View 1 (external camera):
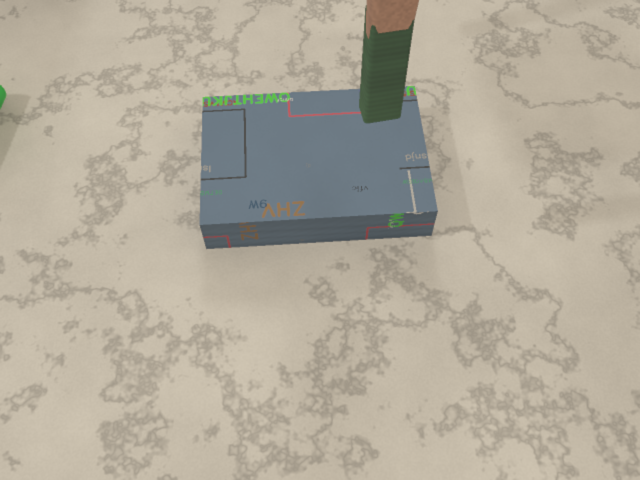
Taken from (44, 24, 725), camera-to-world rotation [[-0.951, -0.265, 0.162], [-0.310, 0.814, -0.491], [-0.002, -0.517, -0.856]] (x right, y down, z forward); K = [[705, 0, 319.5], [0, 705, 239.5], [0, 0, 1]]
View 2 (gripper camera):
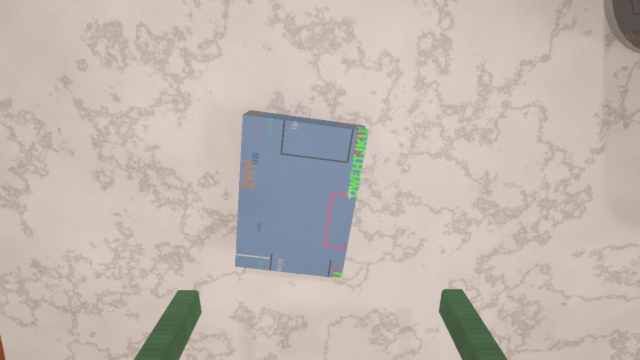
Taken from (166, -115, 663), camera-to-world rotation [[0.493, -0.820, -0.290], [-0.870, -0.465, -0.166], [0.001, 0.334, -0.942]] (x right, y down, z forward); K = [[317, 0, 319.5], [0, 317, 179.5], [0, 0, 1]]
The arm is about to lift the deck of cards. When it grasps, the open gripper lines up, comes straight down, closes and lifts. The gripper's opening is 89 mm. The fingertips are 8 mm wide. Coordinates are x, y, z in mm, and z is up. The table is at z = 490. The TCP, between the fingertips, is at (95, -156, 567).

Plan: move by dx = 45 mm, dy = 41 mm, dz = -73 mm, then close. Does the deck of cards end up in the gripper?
No.

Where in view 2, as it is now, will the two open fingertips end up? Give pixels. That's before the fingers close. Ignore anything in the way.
(210, 114) and (379, 114)

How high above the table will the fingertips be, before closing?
4 mm

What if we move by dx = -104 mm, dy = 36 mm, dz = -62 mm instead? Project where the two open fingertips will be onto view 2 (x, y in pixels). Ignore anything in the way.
(118, 326) and (259, 326)

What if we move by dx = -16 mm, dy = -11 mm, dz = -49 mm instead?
(241, 267) and (406, 267)
